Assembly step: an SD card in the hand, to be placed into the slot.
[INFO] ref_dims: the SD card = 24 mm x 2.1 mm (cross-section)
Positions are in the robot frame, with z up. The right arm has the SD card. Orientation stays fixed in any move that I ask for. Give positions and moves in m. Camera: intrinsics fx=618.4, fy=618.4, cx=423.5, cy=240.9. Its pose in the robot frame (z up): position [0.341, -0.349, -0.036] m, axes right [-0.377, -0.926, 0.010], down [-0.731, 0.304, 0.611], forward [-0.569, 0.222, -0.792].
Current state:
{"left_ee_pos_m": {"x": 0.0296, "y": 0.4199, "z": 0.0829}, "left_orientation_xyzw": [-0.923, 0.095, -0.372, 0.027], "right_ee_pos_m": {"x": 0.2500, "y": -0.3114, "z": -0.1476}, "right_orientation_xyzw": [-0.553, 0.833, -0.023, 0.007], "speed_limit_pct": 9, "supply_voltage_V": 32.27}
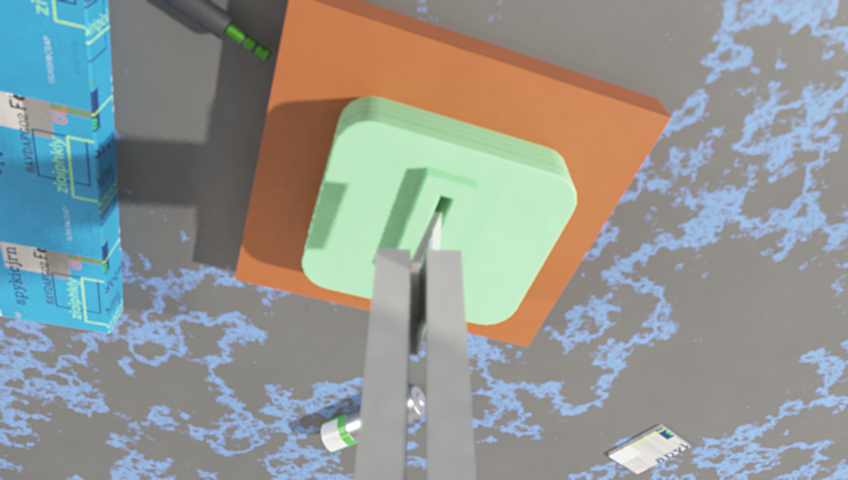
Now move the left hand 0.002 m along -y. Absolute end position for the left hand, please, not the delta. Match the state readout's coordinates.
{"x": 0.0296, "y": 0.4179, "z": 0.0829}
